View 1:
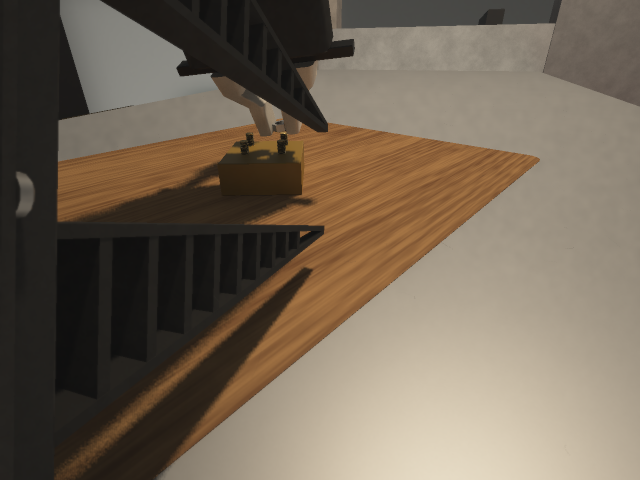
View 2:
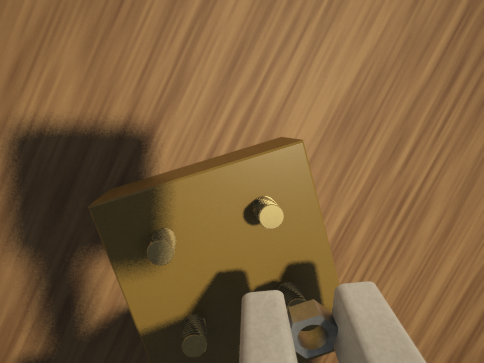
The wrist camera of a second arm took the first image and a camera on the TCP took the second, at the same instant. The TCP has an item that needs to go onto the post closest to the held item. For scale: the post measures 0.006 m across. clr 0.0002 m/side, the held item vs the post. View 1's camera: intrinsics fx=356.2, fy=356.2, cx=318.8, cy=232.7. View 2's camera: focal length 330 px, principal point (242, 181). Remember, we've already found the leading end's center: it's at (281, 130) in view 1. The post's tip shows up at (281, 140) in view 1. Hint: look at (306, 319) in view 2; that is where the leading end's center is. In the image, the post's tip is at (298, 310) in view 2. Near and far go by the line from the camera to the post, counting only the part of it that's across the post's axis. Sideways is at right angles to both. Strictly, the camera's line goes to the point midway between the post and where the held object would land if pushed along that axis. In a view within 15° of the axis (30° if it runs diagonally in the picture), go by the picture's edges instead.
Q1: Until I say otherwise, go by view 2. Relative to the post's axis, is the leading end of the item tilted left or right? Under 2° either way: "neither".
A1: right
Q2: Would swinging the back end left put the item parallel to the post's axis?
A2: no
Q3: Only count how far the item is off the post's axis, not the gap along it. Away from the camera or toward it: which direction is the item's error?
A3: Toward the camera.
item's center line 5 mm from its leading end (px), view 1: (279, 122)
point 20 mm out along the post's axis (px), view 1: (279, 110)
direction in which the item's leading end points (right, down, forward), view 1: [0.13, 0.81, 0.57]
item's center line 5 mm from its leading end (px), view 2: (312, 336)
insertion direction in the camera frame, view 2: [-0.13, -0.17, 0.98]
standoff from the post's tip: 6.6 mm
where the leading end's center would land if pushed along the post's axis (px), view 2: (297, 303)
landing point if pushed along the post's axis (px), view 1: (281, 139)
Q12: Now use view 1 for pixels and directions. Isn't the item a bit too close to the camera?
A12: No
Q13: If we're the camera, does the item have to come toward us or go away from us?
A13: toward us
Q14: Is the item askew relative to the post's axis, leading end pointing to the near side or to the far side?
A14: far side
